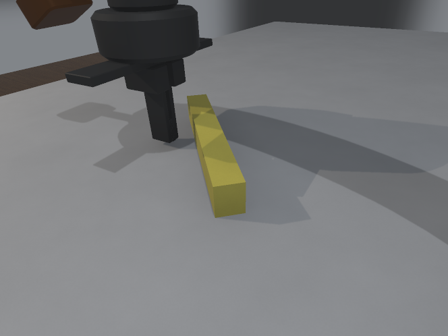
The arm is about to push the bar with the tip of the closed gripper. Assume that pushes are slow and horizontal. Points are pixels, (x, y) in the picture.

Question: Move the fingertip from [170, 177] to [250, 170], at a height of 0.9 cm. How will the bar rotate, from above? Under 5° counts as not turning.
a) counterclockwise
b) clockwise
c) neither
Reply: a
